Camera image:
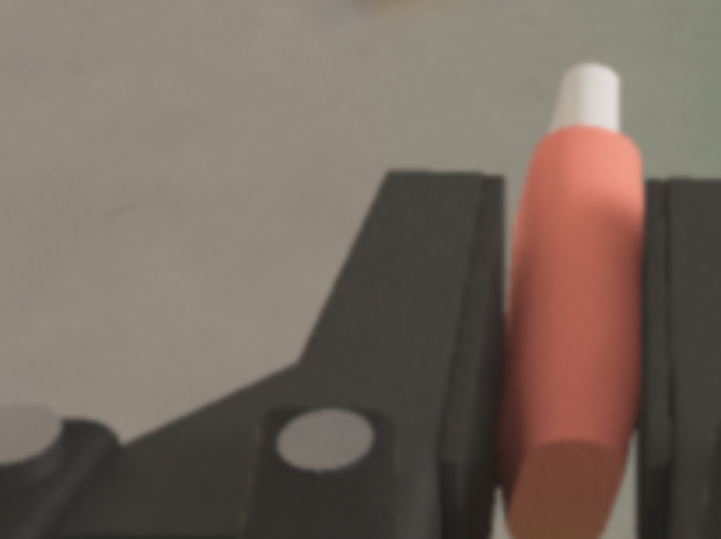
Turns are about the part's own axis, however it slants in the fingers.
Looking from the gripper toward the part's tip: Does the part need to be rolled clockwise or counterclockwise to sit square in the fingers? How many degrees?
Counterclockwise, 11.3°
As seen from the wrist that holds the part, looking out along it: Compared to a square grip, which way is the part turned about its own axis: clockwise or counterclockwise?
Clockwise
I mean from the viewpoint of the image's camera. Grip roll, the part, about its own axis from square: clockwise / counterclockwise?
Clockwise
